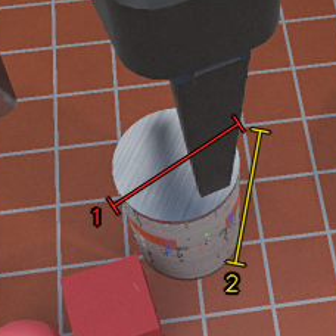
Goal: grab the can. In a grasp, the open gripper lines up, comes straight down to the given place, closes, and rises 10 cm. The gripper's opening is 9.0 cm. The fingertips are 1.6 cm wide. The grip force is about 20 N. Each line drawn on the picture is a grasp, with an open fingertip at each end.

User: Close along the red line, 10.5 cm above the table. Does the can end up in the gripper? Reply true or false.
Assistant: true
